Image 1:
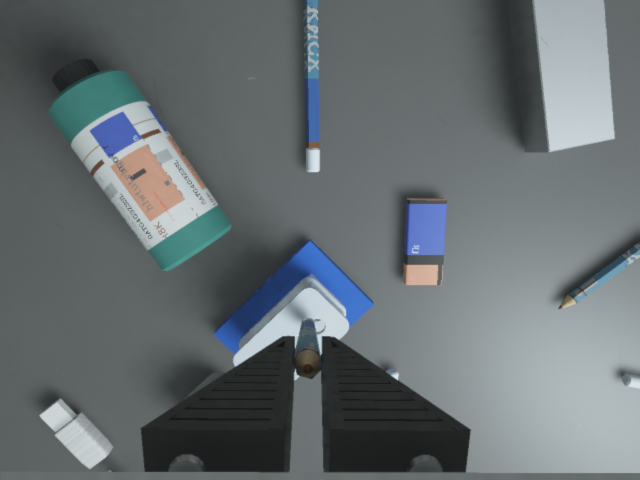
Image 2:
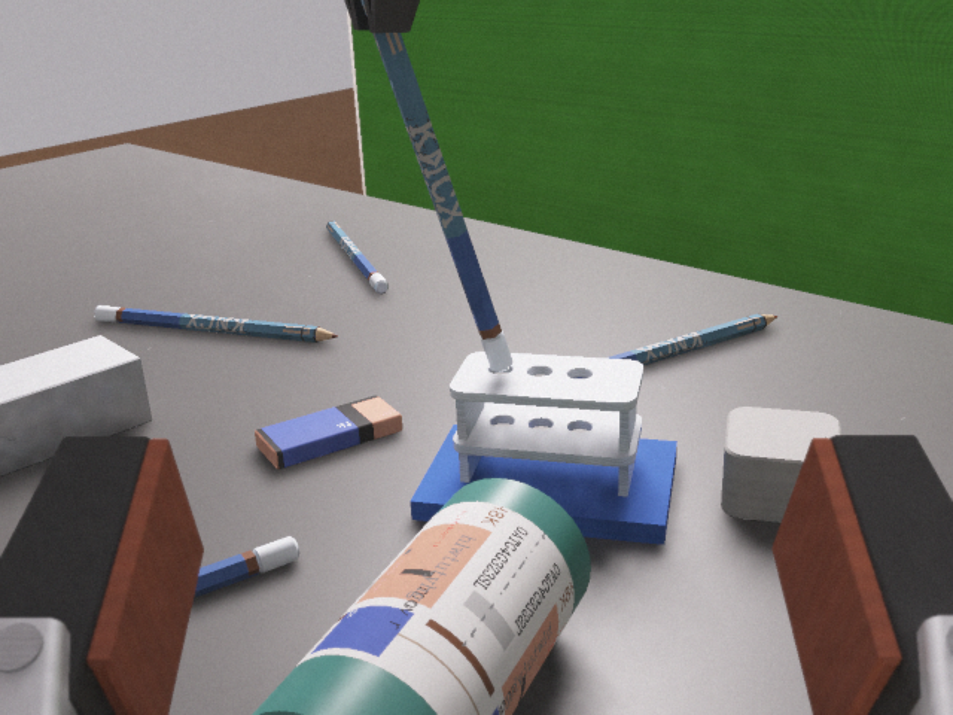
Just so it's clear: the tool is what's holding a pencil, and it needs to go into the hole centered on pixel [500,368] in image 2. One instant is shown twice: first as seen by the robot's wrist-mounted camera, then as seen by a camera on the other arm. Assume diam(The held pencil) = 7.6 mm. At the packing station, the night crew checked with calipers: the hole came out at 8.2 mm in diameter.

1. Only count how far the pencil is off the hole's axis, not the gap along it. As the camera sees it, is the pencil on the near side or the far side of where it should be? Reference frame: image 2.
the near side
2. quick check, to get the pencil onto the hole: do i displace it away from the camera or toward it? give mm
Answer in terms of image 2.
away from the camera, 5 mm
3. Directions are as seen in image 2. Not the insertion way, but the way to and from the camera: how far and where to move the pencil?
5 mm farther from the camera
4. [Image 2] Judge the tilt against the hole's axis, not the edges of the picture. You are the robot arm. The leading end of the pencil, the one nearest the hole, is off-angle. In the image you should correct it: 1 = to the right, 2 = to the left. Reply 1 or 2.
2
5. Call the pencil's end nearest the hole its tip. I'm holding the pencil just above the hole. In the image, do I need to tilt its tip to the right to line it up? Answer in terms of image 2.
No
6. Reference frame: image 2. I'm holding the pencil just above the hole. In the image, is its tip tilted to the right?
Yes
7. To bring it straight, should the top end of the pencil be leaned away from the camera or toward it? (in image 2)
Lean it 9 degrees away from the camera.
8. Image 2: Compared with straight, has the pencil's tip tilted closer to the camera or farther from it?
Farther from the camera.
